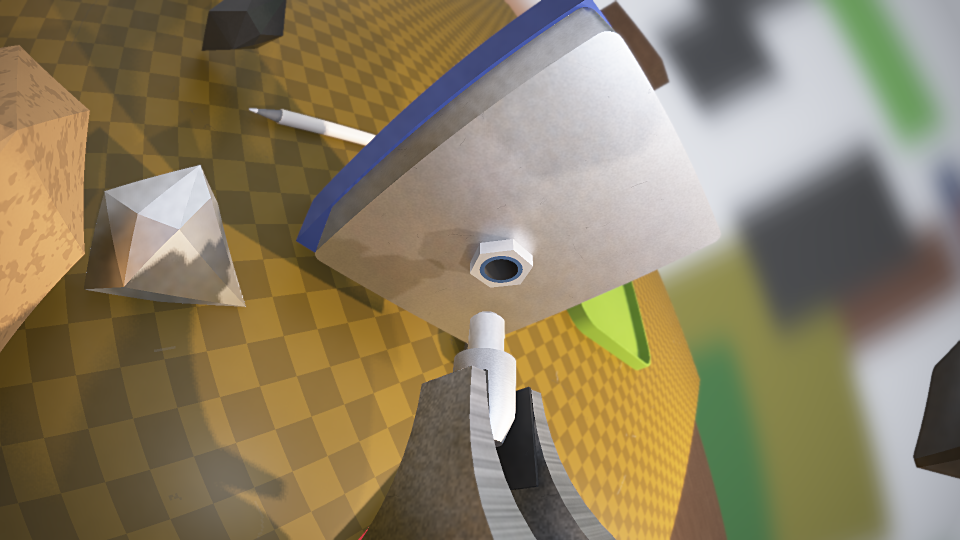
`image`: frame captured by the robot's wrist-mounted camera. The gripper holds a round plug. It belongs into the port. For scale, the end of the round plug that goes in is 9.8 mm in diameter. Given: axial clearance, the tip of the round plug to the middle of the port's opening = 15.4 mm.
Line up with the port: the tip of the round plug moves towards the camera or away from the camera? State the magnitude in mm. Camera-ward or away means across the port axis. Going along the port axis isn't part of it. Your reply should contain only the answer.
towards, 2.4 mm

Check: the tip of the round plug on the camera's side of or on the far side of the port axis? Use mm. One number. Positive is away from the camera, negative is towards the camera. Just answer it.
2.4

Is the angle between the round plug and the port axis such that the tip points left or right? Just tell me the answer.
right

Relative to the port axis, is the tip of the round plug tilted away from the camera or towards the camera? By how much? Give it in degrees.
away, 1 degree
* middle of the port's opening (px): (501, 269)
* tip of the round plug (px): (487, 317)
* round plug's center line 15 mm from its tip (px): (484, 365)
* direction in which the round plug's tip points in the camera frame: [0.06, -0.77, 0.63]
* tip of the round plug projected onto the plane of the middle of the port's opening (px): (487, 274)
